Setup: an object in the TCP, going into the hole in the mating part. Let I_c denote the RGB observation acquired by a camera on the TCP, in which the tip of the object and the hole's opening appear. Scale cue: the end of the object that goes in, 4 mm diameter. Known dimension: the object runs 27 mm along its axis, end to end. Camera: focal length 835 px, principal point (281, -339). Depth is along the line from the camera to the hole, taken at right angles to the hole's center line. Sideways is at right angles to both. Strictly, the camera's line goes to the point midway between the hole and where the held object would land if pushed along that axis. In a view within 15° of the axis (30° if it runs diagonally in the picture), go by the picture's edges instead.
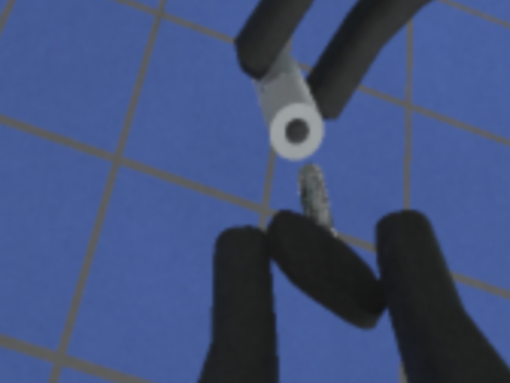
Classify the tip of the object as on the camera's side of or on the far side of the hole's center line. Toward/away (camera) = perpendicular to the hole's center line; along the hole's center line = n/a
camera's side

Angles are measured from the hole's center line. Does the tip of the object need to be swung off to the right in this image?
No.

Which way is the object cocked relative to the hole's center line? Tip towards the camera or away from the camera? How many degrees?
away, 2°
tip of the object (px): (310, 175)
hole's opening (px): (297, 131)
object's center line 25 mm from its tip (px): (330, 290)
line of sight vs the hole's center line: 28°
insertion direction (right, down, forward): [-0.17, 0.06, 0.98]
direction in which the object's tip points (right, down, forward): [-0.06, 0.06, 1.00]
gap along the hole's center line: 19 mm
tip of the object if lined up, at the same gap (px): (320, 193)
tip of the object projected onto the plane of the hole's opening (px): (288, 115)
